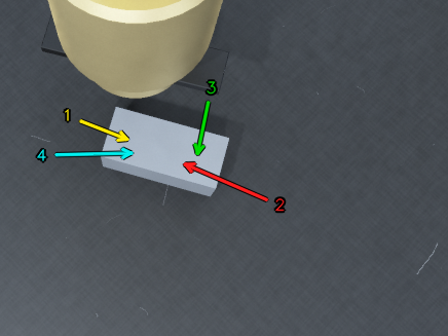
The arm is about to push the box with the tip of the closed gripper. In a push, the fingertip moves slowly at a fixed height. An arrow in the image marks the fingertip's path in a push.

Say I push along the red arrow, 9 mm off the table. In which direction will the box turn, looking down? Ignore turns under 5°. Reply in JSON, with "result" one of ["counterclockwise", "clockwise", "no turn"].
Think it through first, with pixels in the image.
The push goes from (266, 199) to (185, 164).
In the image, it goes mostly left.
The center of mass is at (164, 152).
The push's line passes through the center of mass.
Pushing left, through the center of mass, slides it with almost no turn.
Answer: {"result": "no turn"}
